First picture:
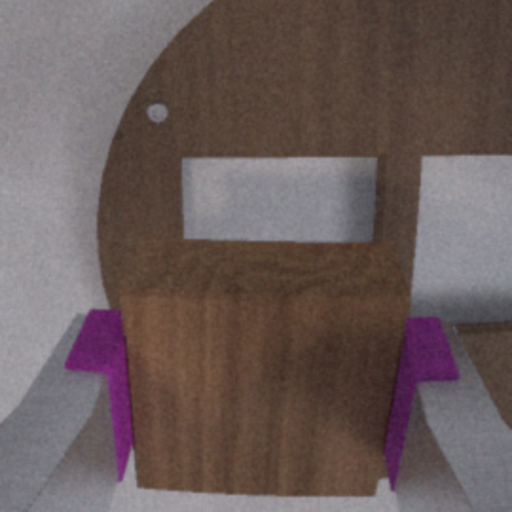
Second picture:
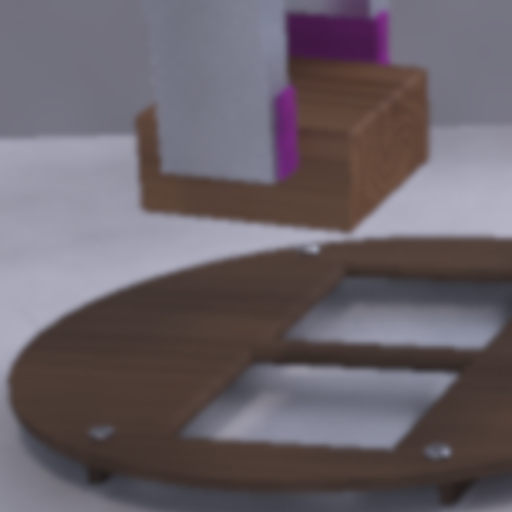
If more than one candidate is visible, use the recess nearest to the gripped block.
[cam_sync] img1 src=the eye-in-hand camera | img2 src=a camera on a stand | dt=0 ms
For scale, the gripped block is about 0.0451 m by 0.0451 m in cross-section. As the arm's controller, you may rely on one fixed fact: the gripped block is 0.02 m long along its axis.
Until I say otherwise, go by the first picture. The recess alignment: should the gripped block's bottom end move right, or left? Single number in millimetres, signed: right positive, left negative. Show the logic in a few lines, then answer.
Leading end at x=263, y=343, recess at x=279, y=251
Gap along the axis ≈ 46.1 mm
Pushed straight in, it lands at x=261, y=249
Its miss has a component of 17.9 px left
Scale that way ≈ 3.93 px/mm
Offset = 17.9 / 3.93 = 4.6 mm
Answer: 4.6
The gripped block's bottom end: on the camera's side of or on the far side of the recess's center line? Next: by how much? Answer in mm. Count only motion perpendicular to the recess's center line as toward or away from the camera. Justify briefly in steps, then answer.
The first picture: leading end at x=263, y=343, recess at x=279, y=251
The second picture: leading end at x=287, y=187, recess at x=317, y=396
Let g be the gap along the axis, d the offset away from the first picture's camera, and s the offset to the right in the first picture
s ≈ -4.5 mm
In the first picture it looks 17.4 mm out along the axis: 0.4 g + 0.92 d + 0.03 s = 17.4
In the second picture it looks 42.1 mm out along the axis: 0.94 g - 0.11 d + 0.32 s = 42.1
Solving: g = 46.2 mm, d = -1.0 mm
Answer: 1.0 mm to the camera's side
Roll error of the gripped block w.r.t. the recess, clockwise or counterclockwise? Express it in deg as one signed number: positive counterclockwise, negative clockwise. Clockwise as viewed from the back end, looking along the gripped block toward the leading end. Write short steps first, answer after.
Across its leading end, its midline runs from x=151, y=338 to x=375, y=344
Matched to the recess, that would run from x=151, y=339 to x=375, y=342
So it's rolled about 1° clockwise
Answer: -1
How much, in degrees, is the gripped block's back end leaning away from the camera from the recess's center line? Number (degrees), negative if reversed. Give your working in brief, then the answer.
Leading end at x=263, y=343
20 mm back along its center line: x=260, y=409
If it were straight, that would be at x=263, y=403
The difference has a component of 5.7 px away from the camera
At about 4.69 px/mm, that's 5.7 / 4.69 = 1.2 mm
Its back end leans asin(1.2 / 20) = 3° that way, so its leading end points towards the camera
Answer: 3
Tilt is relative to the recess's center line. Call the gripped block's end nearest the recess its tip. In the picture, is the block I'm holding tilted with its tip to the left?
No
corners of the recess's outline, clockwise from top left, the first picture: x=180, y=160, x=379, y=158, x=367, y=332, x=186, y=333
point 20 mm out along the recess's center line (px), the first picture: x=282, y=286
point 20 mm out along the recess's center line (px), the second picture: x=309, y=304
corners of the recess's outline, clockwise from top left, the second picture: x=165, y=431, x=251, y=352, x=463, y=362, x=388, y=444
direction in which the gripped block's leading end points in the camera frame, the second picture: [0.02, 0.87, 0.49]
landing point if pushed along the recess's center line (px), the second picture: x=306, y=404
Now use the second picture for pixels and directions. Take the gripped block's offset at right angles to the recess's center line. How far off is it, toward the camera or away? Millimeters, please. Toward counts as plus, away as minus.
+4.0 mm
